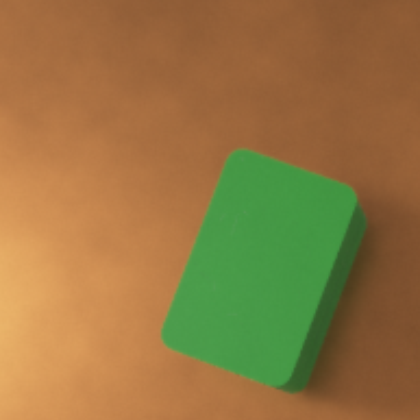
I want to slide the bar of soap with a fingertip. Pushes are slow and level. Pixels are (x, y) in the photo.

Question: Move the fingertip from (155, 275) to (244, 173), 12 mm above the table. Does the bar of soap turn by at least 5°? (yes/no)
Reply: yes
